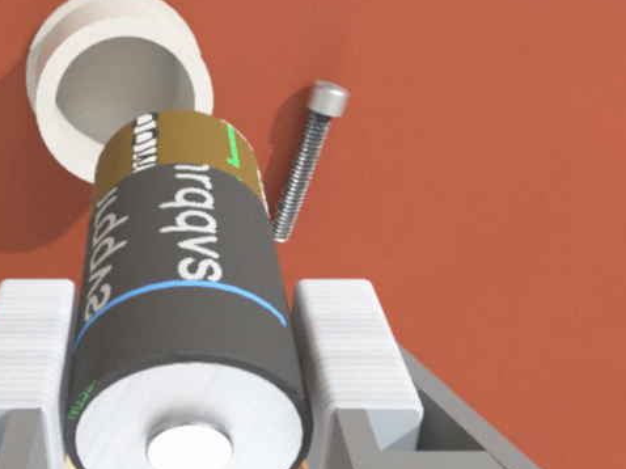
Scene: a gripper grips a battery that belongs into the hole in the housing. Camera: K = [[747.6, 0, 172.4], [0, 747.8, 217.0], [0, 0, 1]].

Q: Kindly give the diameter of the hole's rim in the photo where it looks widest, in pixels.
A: 141 px

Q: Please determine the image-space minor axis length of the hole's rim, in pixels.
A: 134 px

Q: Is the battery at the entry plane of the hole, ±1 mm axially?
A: no

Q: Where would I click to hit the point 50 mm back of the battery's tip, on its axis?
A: [189, 442]

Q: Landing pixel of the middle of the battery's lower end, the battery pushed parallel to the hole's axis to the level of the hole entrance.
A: [143, 104]

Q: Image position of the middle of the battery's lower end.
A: [176, 181]

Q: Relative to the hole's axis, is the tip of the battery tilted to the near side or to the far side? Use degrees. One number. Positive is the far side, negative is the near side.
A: -5.6

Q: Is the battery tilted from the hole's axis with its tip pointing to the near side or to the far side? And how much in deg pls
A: near side, 5.6°

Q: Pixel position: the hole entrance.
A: [126, 106]

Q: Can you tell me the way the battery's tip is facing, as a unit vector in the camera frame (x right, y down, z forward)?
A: [-0.02, -0.58, 0.81]

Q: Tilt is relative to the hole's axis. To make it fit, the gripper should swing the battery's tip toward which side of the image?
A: Left

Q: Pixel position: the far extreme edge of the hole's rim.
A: [150, 166]

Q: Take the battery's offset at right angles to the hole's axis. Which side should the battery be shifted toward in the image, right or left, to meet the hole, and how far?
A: Left, 3 mm

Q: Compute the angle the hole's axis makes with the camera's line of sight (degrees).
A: 19.1°
